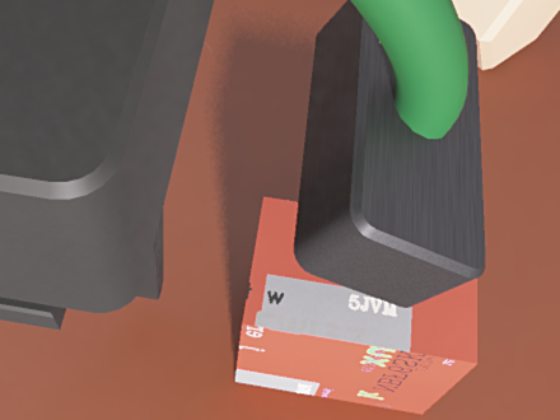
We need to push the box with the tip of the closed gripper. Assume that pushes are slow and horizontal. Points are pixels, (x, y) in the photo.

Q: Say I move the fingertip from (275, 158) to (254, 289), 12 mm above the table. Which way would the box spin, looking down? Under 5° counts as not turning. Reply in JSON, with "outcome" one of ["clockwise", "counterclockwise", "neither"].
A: {"outcome": "counterclockwise"}
